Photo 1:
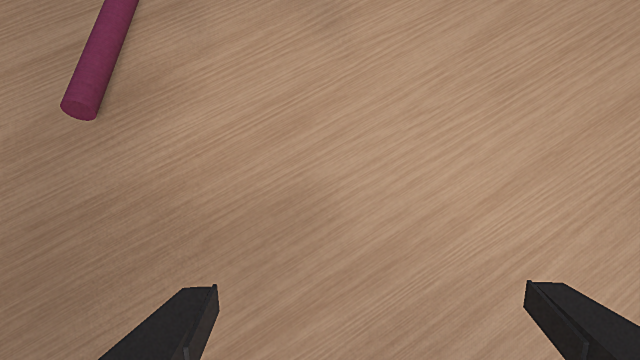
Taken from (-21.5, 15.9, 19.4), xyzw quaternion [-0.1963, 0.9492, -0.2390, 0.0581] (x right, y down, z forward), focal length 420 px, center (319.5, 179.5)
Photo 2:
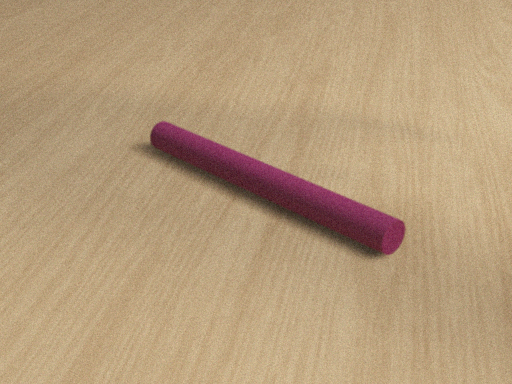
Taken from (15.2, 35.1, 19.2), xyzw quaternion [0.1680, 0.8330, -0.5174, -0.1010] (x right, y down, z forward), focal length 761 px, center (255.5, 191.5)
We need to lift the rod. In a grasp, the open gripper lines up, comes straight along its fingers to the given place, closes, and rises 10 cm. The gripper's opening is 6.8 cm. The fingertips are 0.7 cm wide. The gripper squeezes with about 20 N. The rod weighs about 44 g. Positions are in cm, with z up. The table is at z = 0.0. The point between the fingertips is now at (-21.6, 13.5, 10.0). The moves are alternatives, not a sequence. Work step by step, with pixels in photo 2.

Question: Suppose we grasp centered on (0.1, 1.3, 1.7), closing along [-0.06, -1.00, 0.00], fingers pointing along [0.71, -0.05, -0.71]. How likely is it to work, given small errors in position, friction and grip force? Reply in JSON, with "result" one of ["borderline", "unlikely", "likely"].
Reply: Open fingertips: (255, 155) and (299, 207)
Their height above the table: 1.7 cm
Way in: clear.
The fingers overlap it by 0.6 cm from their tips.
They meet a corner or a slope.
That's too steep for friction to hold.
Answer: {"result": "unlikely"}

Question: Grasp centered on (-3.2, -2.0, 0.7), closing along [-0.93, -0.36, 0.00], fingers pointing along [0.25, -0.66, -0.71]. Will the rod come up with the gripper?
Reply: Open fingertips: (263, 178) and (341, 146)
Their height above the table: 0.7 cm
Way in: a finger hits the rod at (279, 170).
Answer: No

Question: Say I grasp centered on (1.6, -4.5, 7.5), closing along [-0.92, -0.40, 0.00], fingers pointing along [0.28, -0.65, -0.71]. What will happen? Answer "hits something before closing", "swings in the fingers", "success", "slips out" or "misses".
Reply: Open fingertips: (162, 62) and (251, 37)
Their height above the table: 7.5 cm
Way in: clear.
Between the pads: nothing. They close 7.7 cm to the side of it.
Answer: misses

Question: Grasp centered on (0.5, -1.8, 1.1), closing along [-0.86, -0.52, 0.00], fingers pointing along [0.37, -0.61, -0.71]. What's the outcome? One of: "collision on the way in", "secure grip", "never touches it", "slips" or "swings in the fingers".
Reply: Open fingertips: (210, 188) and (281, 148)
Their height above the table: 1.1 cm
Way in: clear.
The fingers overlap it by 1.4 cm from their tips.
Width at the pads: 1.8 cm
Once gripped, the pads press on it about 15° from head-on.
Weight: about 44 g
Center of mass: (261, 178)
The pads can hold that.
Answer: secure grip

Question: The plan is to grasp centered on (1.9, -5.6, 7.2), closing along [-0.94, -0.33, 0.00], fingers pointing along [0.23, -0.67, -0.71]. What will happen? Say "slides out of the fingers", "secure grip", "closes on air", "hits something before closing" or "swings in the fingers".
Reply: Open fingertips: (149, 61) and (243, 39)
Their height above the table: 7.2 cm
Way in: clear.
Between the pads: nothing. They close 7.2 cm to the side of it.
Answer: closes on air
